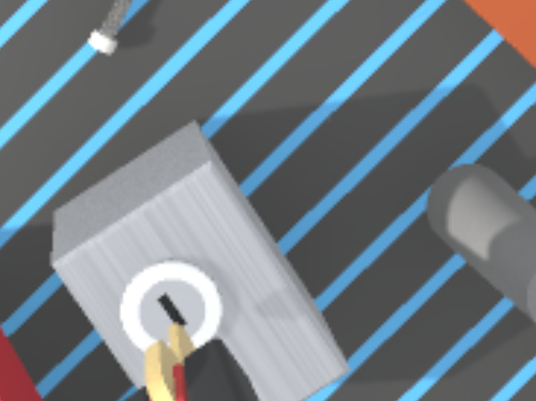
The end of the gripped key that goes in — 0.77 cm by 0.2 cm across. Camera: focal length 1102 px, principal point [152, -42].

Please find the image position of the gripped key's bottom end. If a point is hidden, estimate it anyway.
[182, 335]
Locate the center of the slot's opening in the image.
[172, 311]
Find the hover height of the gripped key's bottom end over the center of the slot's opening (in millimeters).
6.1
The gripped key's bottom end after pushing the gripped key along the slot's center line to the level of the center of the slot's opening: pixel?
[179, 322]
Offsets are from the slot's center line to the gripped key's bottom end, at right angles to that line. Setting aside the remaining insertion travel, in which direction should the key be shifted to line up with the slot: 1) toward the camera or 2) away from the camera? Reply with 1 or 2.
1
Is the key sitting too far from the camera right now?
Yes
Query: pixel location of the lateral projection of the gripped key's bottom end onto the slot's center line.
[174, 324]
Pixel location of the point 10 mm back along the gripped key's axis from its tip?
[185, 354]
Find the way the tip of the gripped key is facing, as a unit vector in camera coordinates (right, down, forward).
[-0.02, -0.03, 1.00]
